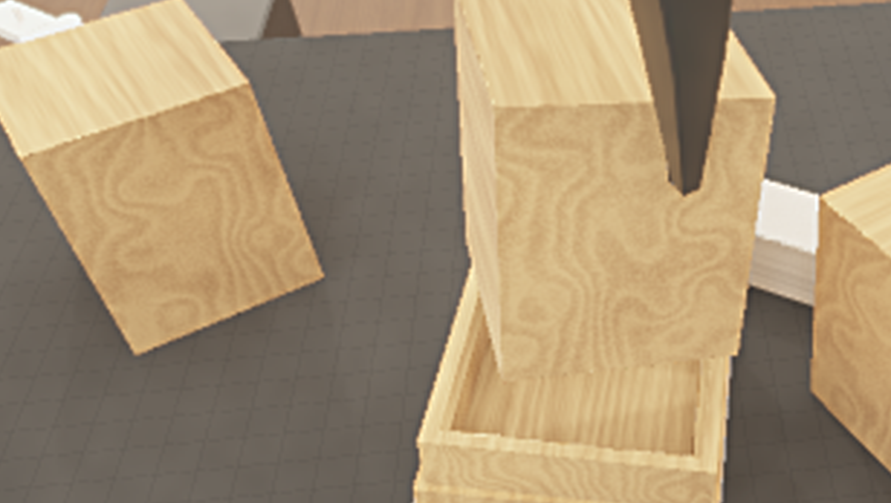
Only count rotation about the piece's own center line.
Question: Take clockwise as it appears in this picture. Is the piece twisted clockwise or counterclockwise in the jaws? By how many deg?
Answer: Clockwise, 16 degrees

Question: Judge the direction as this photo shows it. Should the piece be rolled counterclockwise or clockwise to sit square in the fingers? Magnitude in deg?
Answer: Counterclockwise, 16 degrees

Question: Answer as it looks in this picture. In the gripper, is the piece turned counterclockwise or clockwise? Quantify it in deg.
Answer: Clockwise, 16 degrees

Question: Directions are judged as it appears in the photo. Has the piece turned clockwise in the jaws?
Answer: Yes
